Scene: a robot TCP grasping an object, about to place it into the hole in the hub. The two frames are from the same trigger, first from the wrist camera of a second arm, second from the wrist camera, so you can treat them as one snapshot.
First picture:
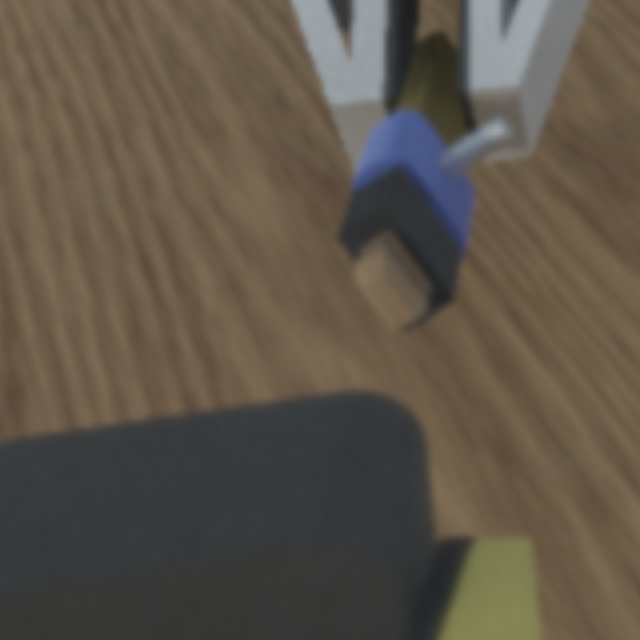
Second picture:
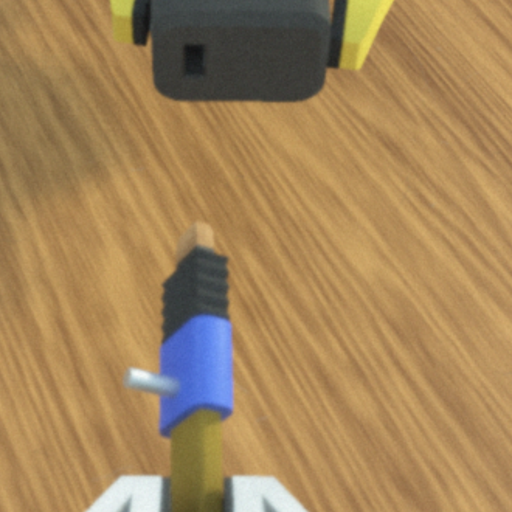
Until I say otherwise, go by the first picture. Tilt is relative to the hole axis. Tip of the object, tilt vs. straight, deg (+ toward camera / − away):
3°
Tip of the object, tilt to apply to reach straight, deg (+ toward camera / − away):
-3°
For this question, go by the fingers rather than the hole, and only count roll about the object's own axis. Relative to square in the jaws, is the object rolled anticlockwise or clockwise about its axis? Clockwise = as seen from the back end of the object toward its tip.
clockwise
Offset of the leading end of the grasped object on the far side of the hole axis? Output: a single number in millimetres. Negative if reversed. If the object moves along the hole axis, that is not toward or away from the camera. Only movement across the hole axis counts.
2.1
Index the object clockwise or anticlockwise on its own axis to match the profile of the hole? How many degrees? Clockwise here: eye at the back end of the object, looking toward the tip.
anticlockwise, 28°
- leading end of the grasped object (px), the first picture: [387, 303]
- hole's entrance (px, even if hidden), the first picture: [326, 508]
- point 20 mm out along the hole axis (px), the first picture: [368, 342]
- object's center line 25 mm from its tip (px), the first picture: [418, 185]
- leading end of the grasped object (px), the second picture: [194, 231]
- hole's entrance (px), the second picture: [194, 61]
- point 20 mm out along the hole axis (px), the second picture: [194, 165]
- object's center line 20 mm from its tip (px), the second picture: [195, 357]
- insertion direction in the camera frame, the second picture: [-0.01, -0.87, 0.49]
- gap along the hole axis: 29.9 mm
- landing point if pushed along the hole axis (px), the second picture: [194, 72]
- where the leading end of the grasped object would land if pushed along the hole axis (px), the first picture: [330, 539]
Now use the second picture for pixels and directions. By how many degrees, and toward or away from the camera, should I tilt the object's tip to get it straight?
3 degrees, away from the camera.
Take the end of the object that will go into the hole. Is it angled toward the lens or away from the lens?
Toward the lens
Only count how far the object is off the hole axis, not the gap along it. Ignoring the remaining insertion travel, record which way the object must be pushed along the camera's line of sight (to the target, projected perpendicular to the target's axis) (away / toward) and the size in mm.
Toward, 2.2 mm
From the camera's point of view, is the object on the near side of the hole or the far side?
The far side.
